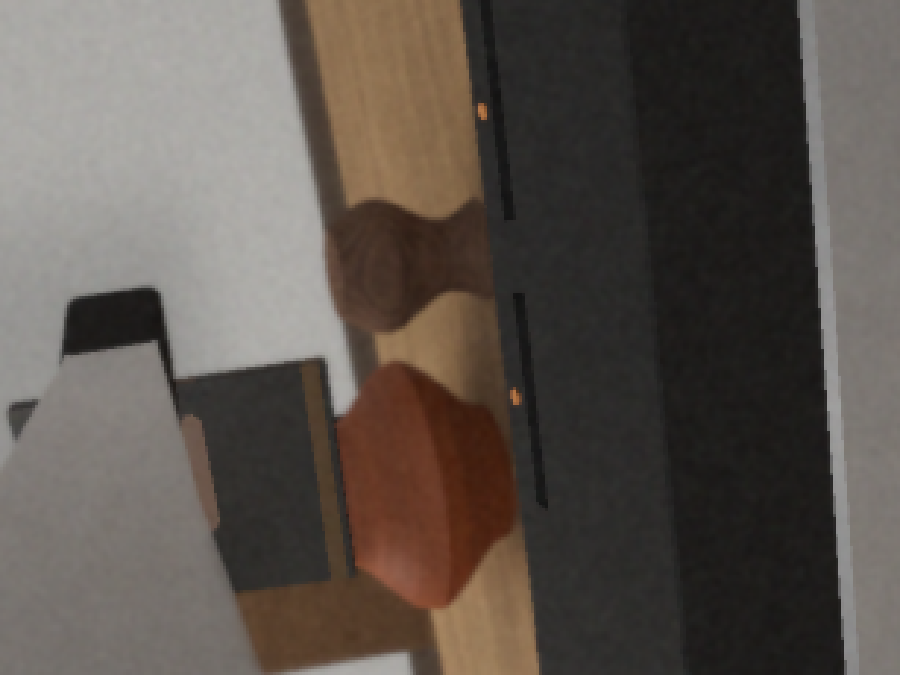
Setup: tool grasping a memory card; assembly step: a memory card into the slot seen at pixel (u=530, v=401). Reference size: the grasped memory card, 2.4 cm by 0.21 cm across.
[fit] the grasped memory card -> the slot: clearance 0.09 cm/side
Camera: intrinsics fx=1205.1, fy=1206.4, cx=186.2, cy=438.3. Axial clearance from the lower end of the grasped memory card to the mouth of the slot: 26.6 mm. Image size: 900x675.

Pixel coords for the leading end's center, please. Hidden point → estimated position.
(341, 469)
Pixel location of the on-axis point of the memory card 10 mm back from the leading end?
(243, 483)
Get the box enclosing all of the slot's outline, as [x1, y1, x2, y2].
[512, 292, 548, 510]
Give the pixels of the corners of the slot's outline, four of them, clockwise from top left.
(512, 292), (524, 294), (548, 510), (537, 503)
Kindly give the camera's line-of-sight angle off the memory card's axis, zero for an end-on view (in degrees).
89 degrees
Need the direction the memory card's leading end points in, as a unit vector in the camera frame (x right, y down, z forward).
[0.98, -0.14, -0.11]
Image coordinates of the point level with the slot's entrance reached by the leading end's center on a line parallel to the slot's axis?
(599, 424)
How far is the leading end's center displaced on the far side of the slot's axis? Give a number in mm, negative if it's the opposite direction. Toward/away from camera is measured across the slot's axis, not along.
-20.3
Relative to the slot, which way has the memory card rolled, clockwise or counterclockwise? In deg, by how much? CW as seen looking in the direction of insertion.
clockwise, 13 degrees
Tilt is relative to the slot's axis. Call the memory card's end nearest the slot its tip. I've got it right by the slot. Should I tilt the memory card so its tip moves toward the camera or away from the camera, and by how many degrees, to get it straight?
Tip away from the camera, 8°
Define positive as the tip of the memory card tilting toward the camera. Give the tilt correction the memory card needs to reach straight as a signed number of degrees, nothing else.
-8
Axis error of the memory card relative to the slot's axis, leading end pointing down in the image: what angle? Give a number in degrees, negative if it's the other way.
2
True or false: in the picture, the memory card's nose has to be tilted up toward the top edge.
True
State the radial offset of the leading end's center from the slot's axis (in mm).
20.6 mm
